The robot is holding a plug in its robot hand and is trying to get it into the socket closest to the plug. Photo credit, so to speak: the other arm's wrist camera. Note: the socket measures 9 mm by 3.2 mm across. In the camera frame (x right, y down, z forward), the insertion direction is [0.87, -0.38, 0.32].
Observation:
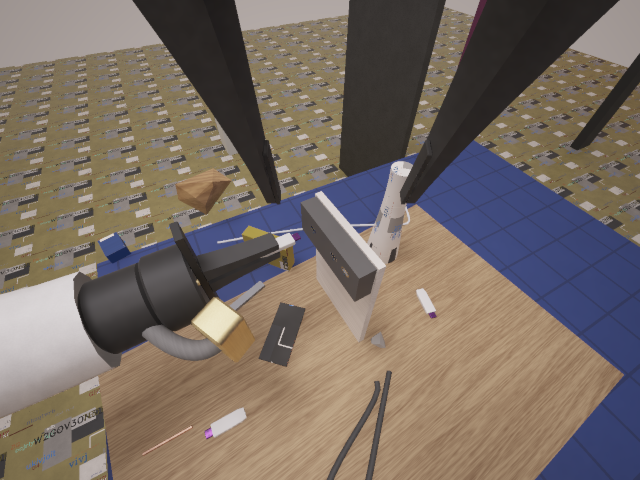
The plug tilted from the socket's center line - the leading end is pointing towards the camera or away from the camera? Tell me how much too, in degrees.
Can't tell exactly from this view: probably between 6° towards and 22° away. I'd look again from closer, or from another side.
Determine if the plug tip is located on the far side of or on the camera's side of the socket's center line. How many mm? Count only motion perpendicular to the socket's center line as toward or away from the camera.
Hard to tell from this view: somewhere between 7.0 mm to the camera's side and 6.0 mm to the far side. I'd look again from closer, or from another side.
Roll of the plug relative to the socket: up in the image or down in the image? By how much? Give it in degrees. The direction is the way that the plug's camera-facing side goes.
Can't tell exactly from this view: probably between 23° up and 30° down. A closer look or another angle would help.
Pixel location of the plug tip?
(299, 235)
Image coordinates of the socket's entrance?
(313, 229)
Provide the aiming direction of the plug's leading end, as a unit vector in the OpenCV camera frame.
[0.87, -0.38, 0.32]
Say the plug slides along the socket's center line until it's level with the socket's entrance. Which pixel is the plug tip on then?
(313, 229)
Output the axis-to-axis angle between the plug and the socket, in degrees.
0
